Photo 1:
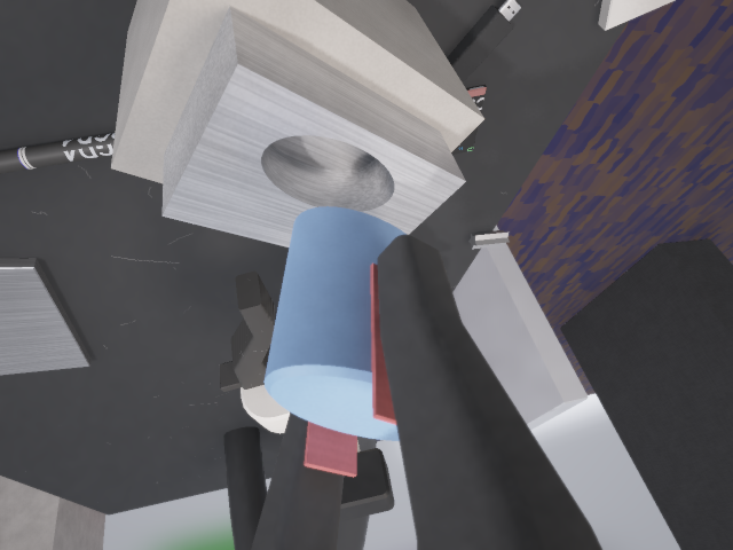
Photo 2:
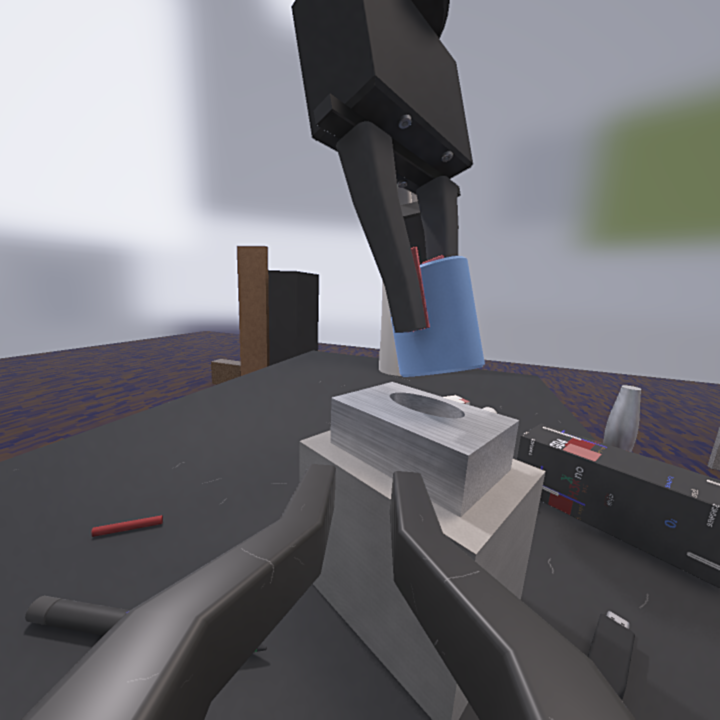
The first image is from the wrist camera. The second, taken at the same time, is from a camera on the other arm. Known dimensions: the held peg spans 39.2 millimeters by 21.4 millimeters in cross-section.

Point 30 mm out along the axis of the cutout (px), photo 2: (430, 341)
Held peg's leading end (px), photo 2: (439, 372)
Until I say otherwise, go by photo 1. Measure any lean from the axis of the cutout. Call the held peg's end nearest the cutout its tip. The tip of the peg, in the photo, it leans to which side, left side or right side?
right
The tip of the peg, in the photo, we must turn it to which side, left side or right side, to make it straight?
left
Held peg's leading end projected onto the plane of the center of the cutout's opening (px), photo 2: (435, 411)
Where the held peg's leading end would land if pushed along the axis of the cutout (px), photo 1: (350, 197)
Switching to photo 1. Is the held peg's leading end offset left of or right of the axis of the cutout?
Right
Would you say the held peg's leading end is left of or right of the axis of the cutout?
Right
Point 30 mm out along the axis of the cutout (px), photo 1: (359, 271)
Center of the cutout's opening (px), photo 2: (424, 404)
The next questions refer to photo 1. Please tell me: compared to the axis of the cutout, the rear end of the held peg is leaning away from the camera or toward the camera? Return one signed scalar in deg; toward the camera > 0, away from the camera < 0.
13.8
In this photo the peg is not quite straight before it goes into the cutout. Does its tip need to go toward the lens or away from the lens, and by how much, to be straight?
Toward the lens, 13.8°
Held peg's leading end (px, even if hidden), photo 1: (365, 248)
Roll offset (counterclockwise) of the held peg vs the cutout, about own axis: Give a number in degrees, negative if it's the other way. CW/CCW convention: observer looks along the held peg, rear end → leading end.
3.5
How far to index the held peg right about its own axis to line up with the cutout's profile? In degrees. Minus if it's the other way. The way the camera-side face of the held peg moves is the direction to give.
3.5
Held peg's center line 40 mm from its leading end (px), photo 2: (424, 281)
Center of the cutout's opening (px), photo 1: (333, 178)
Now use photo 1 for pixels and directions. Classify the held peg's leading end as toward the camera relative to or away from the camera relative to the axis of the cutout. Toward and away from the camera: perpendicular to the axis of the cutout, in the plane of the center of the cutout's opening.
Away
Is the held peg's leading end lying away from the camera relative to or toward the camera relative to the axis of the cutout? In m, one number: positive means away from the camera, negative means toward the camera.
0.0088
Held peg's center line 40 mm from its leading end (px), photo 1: (366, 388)
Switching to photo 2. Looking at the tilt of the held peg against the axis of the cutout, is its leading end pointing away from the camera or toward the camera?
Toward
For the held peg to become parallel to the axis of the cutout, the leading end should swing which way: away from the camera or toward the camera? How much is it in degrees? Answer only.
Away, 10.3°
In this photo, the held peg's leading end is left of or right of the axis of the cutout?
Right
